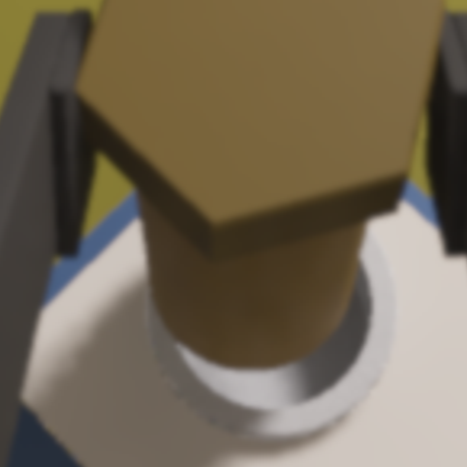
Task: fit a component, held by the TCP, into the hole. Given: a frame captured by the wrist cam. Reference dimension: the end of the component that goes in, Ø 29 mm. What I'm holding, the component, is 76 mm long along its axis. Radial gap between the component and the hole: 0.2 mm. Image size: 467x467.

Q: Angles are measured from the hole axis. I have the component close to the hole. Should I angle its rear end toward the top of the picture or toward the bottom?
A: Bottom

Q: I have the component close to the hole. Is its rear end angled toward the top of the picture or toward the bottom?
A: Top

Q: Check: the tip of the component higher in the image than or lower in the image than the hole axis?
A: Higher

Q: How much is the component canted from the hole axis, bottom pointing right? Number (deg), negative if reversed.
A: -1
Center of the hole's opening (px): (272, 302)
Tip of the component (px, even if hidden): (250, 270)
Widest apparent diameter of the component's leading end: 180 px
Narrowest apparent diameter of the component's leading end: 178 px
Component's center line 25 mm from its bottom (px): (253, 212)
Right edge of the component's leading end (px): (340, 271)
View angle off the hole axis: 13 degrees
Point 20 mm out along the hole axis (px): (274, 268)
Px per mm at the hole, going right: 6.9
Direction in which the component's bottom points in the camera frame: [-0.02, 0.52, 0.85]
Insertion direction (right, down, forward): [-0.01, 0.49, 0.87]

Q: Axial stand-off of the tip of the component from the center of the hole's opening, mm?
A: Hard to tell when looking along the axis: roughly 0 to 23 mm. A side view would settle it.
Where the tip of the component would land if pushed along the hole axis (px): (250, 284)
